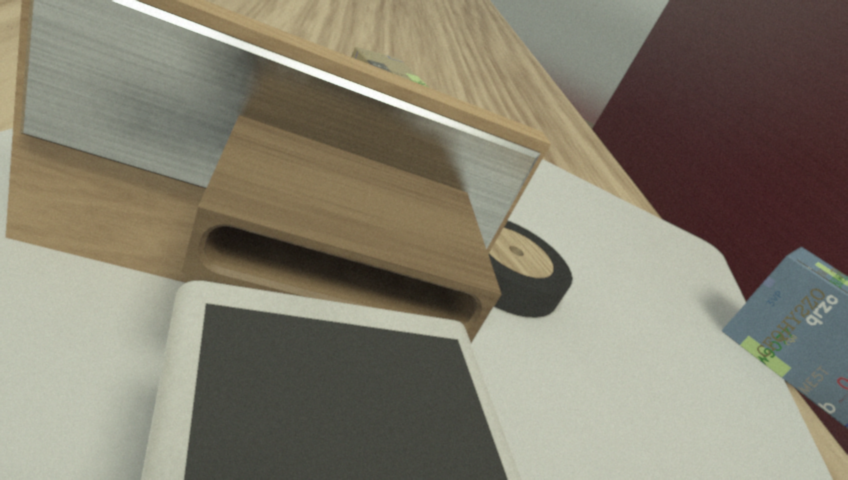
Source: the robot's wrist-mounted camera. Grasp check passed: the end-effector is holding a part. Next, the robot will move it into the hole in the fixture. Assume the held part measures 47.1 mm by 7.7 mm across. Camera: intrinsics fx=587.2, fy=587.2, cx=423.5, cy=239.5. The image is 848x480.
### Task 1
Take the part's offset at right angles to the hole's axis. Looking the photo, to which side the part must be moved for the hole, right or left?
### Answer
Right

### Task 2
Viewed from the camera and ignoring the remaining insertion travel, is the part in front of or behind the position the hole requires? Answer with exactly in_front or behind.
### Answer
behind

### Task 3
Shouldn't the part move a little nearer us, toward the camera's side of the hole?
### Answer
Yes

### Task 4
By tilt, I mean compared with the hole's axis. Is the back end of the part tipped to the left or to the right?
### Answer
right

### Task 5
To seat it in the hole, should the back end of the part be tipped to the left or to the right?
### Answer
left

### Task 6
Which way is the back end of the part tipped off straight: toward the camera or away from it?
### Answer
The back end is tipped away from the camera.

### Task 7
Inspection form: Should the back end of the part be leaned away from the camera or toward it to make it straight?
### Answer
The back end should be leaned 2° toward the camera.
